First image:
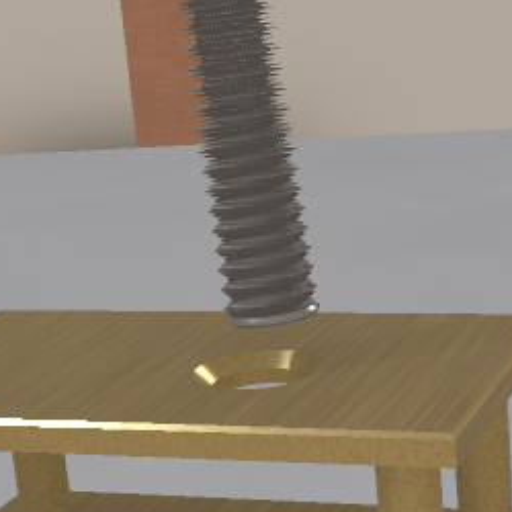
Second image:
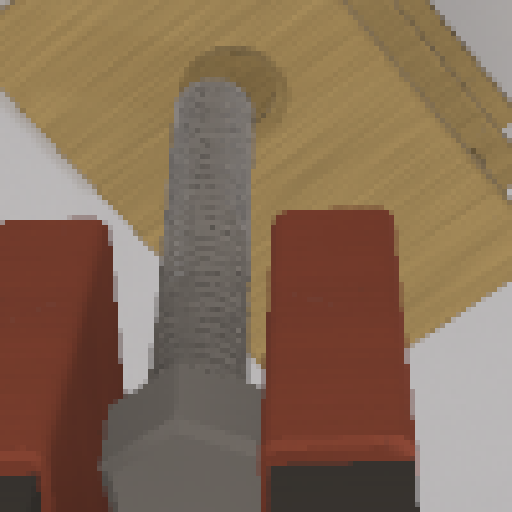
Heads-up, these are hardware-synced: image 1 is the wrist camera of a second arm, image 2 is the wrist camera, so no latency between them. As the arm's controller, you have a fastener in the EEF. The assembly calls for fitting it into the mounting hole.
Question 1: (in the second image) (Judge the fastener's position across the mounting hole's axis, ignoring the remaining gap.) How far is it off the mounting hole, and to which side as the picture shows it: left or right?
2 mm to the left

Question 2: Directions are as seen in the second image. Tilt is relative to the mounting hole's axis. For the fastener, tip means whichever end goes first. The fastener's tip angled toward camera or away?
toward

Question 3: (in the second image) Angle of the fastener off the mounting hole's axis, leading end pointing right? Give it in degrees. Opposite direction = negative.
-1.5
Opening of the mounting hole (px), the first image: (258, 368)
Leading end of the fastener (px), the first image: (273, 318)
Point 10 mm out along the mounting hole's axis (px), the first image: (247, 251)
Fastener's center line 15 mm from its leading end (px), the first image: (245, 138)
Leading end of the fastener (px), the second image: (214, 110)
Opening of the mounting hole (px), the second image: (233, 96)
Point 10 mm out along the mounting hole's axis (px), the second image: (229, 139)
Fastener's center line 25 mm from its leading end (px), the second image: (205, 254)
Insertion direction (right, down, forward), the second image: [-0.02, -0.43, 0.90]
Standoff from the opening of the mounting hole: 4 mm
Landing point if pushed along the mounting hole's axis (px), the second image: (215, 93)
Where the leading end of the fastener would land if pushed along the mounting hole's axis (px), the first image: (278, 364)

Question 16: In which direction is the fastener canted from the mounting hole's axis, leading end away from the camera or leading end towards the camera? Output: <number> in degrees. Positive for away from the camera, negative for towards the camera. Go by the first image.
-4.3

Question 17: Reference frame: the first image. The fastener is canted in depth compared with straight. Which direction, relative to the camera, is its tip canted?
Toward the camera
